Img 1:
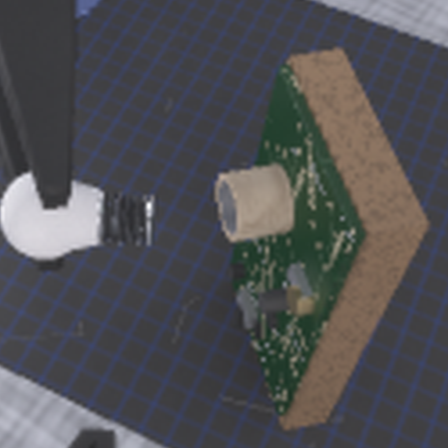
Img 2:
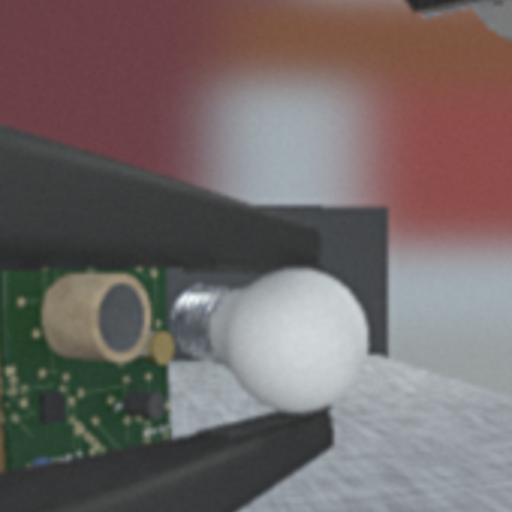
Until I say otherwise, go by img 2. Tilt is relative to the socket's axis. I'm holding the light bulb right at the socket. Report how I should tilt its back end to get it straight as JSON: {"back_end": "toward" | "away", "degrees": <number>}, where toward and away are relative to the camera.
{"back_end": "away", "degrees": 18.7}

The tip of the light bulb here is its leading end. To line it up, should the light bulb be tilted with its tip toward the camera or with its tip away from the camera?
Tilt it 18.7° with its tip toward the camera.

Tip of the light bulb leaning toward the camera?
No

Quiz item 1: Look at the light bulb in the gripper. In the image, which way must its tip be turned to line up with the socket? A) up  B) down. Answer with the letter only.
B

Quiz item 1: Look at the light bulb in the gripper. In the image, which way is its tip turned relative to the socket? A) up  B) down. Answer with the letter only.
A
